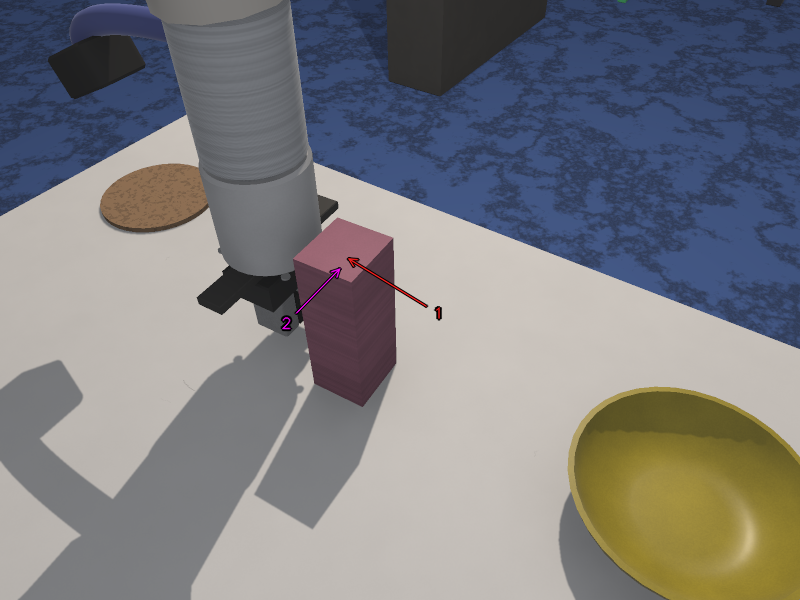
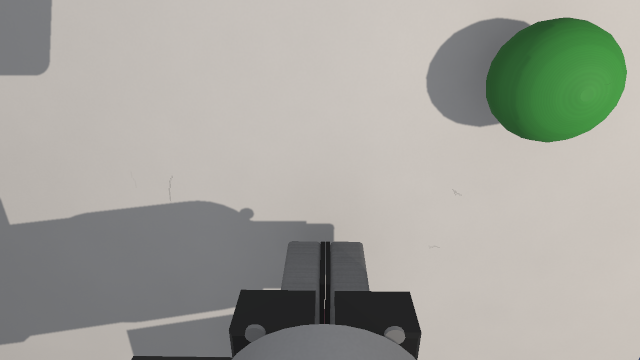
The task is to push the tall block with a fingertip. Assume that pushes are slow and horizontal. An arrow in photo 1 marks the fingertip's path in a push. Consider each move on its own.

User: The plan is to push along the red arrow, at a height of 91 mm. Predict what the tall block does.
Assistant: It starts to tip over.

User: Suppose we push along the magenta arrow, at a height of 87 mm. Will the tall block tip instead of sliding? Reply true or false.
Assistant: true
